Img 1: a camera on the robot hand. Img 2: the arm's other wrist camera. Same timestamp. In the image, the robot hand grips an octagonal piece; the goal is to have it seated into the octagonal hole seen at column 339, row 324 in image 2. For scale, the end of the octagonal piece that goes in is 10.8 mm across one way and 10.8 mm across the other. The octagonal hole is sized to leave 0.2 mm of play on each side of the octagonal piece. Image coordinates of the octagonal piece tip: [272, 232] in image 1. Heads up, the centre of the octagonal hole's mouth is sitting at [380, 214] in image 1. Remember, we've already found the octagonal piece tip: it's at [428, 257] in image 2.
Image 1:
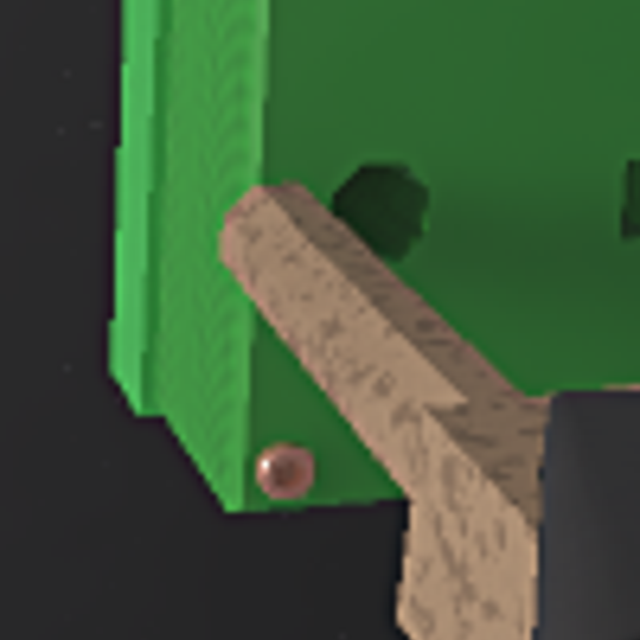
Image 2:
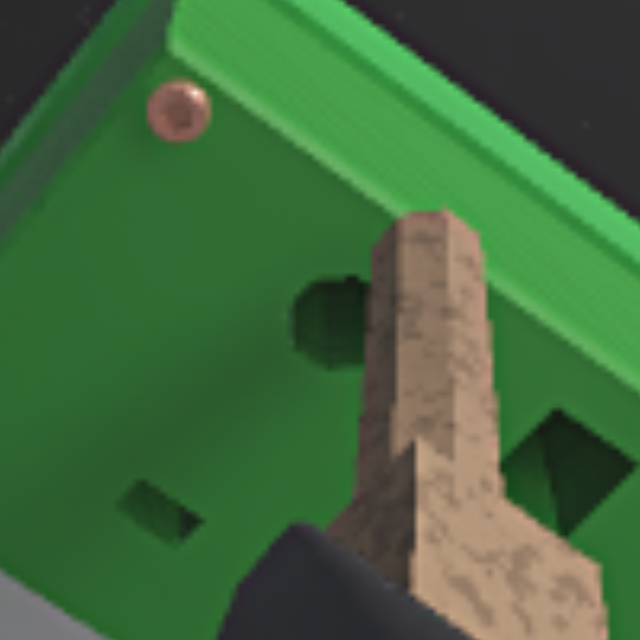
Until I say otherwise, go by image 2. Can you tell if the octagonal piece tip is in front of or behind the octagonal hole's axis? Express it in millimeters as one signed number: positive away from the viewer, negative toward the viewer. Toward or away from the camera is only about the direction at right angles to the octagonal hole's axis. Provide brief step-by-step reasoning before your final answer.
Image 2: leading end at [428, 257], octagonal hole at [339, 324]
Image 1: leading end at [272, 232], octagonal hole at [380, 214]
Let g be the gap along the axis, d the offset away from image 2's camera, and s the offset to the right in image 2
s ≈ 9.6 mm
In image 2 it looks -6.4 mm out along the axis: 0.46 g + 0.88 d - 0.05 s = -6.4
In image 1 it looks 7.6 mm across the axis (down is positive): -0.98 d - 0.21 s = 7.6
Solving: g = 5.9 mm, d = -9.8 mm
So: -9.8
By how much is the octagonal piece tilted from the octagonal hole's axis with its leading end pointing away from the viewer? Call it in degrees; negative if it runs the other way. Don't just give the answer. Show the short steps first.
If it were straight, the octagonal piece would be seen about 26° from end-on
It's seen about 23° from end-on
Its tail end leans 26 - 23 = 3° toward the viewer, so its leading end points away from the viewer
So: +3
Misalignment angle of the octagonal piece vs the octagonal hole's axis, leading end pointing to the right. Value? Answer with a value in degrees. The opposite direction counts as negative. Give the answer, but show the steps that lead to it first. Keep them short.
Leading end at [428, 257]
50 mm back along its center line: [429, 521]
If it were straight, that would be at [464, 545]
The difference has a component of 34.7 px to the left
At about 13.71 px/mm, that's 34.7 / 13.71 = 2.5 mm
Its tail end leans asin(2.5 / 50) = 3° that way, so its leading end points to the right
So: +3
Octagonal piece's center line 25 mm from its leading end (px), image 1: [358, 327]
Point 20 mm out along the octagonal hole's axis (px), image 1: [456, 266]
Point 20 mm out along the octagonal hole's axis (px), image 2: [340, 420]
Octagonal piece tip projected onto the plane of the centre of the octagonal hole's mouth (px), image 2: [424, 232]
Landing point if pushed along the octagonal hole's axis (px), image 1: [254, 217]
